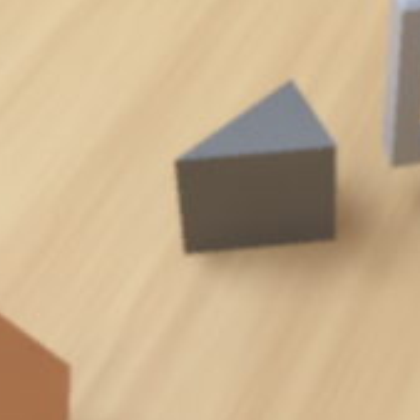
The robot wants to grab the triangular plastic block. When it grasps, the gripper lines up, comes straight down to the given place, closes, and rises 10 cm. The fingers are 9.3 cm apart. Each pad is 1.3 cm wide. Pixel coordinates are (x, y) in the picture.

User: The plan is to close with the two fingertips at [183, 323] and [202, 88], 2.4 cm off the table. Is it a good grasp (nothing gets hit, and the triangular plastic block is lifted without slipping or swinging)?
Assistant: Yes.
